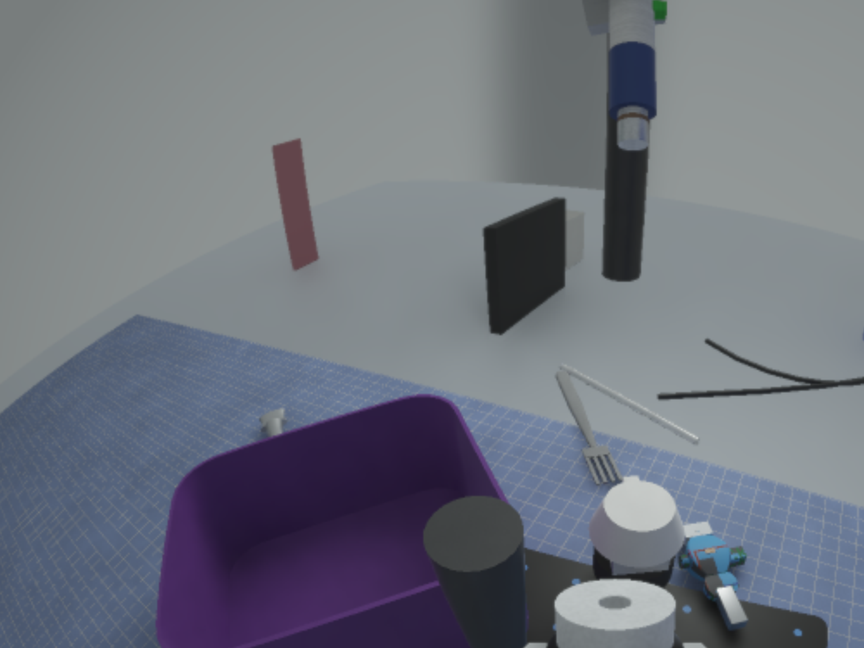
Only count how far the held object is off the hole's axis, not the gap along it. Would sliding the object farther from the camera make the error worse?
No
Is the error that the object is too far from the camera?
No
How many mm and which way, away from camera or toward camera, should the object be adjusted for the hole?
2.8 mm away from the camera.
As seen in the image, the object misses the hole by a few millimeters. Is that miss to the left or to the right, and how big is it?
To the right, 2.6 mm
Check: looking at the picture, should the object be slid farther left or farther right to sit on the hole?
Farther left
